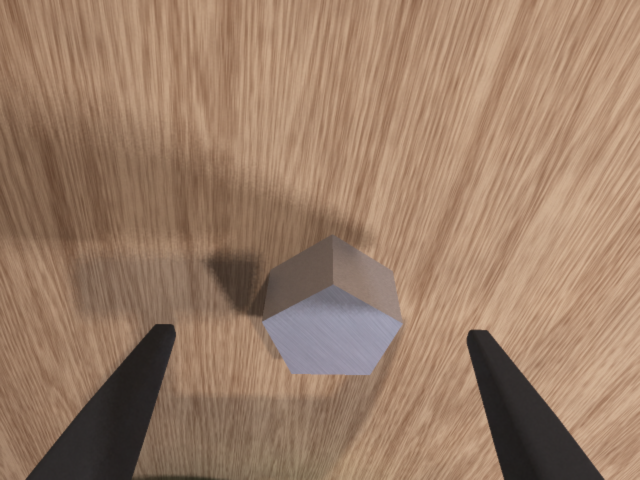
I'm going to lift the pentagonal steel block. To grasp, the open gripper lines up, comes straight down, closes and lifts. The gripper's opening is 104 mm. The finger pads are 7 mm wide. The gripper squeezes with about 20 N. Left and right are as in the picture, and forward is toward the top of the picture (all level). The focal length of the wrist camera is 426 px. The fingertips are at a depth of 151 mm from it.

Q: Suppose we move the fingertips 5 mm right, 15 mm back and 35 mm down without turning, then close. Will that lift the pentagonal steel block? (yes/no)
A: yes

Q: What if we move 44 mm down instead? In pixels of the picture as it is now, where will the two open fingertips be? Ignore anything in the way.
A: (204, 253) and (440, 257)
